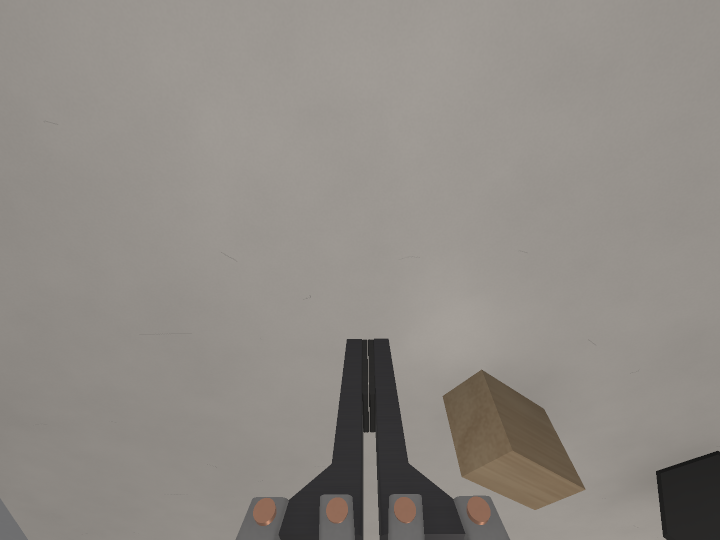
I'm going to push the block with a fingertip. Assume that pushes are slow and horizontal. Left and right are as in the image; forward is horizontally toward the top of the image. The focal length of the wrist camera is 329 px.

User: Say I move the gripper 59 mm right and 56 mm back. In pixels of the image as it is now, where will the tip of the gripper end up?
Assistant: [496, 445]

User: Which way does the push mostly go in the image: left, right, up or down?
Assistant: right

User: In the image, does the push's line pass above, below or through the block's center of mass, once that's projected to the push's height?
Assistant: Through it

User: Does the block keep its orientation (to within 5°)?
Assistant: Yes
